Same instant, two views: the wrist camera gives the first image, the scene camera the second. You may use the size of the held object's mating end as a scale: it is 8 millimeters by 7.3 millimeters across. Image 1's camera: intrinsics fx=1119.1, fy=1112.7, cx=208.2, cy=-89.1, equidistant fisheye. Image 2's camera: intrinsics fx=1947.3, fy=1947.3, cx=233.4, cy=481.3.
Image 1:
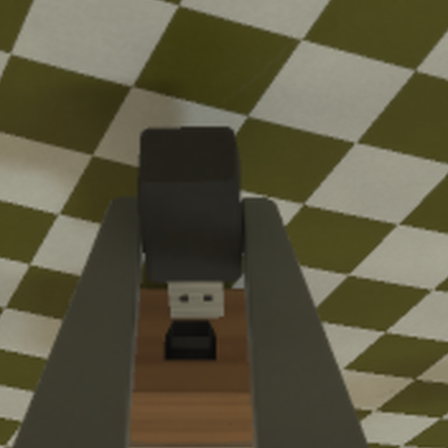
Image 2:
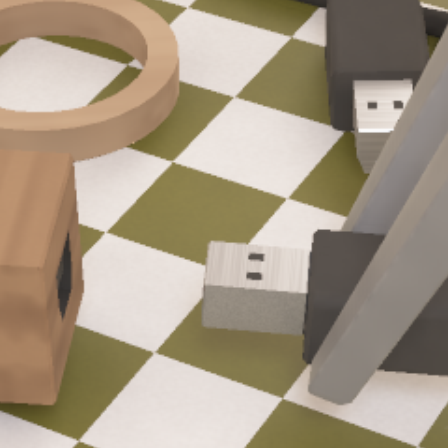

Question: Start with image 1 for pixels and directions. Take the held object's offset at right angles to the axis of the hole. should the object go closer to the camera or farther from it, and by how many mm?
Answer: farther from the camera, 1.2 mm
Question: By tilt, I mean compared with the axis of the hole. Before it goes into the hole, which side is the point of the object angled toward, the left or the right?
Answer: It's angled toward the right.
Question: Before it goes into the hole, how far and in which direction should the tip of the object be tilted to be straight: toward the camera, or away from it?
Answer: 4° away from the camera
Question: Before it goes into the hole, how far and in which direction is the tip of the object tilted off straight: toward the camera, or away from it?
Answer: 4° toward the camera
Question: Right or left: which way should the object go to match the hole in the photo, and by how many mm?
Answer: Left, 1.2 mm
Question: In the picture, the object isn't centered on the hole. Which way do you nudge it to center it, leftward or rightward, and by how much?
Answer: Leftward, 1.2 mm
